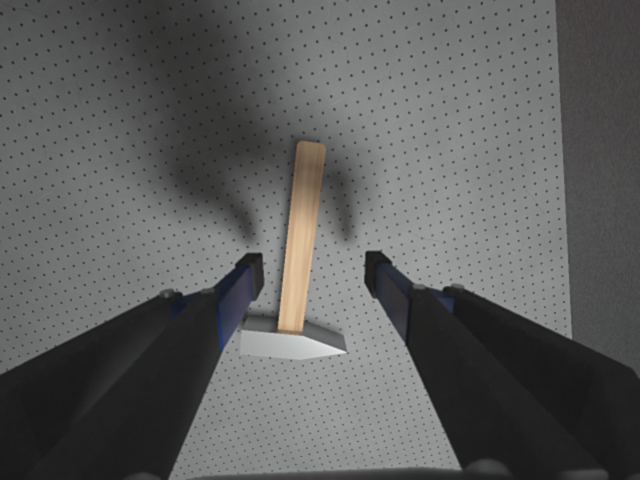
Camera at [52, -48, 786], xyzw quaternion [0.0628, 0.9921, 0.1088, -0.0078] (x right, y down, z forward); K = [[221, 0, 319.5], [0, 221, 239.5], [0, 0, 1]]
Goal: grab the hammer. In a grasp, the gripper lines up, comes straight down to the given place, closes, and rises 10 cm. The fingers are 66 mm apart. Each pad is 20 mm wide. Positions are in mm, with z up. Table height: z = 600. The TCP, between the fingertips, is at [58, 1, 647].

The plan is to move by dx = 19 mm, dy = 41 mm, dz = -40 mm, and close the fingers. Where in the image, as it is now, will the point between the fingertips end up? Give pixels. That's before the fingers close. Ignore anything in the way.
[299, 300]

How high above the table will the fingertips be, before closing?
8 mm

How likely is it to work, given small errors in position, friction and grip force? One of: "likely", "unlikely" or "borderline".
likely

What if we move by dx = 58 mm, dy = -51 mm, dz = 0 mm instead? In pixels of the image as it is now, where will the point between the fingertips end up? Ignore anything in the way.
[209, 201]

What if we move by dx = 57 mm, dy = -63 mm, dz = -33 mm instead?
[227, 182]

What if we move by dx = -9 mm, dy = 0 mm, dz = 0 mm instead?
[327, 266]

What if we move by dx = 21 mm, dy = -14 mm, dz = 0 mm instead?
[279, 252]

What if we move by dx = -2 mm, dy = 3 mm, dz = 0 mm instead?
[317, 272]

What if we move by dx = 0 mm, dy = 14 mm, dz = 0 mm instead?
[317, 287]

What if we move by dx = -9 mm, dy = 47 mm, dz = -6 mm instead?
[335, 324]
